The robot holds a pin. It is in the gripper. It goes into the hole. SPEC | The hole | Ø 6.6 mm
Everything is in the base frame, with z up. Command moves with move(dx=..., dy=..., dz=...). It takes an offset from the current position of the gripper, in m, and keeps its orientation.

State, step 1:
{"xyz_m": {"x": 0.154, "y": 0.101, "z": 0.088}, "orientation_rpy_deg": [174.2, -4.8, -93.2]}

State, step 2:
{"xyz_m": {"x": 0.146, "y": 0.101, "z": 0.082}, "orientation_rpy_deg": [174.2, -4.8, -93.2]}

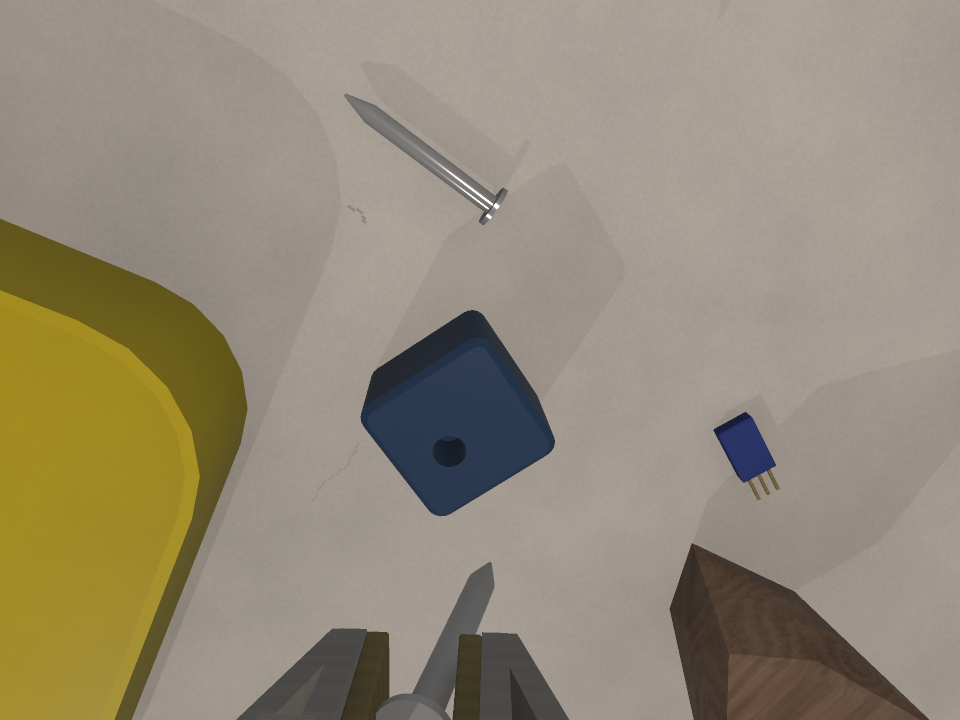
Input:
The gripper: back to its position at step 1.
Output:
move(dx=0.008, dy=0.000, dz=0.006)
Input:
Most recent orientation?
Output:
[174.2, -4.8, -93.2]
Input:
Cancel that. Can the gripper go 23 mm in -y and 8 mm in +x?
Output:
move(dx=0.008, dy=-0.023, dz=0.000)
